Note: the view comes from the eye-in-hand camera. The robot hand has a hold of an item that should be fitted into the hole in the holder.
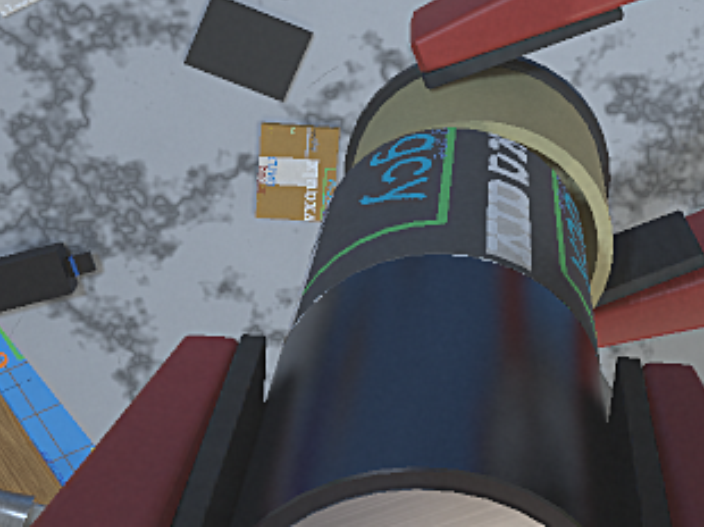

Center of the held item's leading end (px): (452, 247)
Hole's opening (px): (474, 249)
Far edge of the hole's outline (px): (467, 356)
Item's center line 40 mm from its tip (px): (433, 464)
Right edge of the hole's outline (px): (597, 255)
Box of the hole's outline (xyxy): [349, 135, 597, 356]
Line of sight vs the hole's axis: 29°
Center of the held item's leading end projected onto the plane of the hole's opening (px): (455, 212)
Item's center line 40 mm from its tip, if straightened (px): (433, 464)
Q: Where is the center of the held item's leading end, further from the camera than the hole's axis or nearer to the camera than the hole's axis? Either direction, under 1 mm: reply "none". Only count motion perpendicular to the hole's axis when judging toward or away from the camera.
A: Nearer
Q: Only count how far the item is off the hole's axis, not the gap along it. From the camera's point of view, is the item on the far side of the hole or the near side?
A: The near side
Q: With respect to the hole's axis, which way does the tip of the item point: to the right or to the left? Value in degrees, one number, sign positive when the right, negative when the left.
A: 0
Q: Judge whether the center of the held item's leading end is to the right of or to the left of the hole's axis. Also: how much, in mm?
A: Left, 3 mm
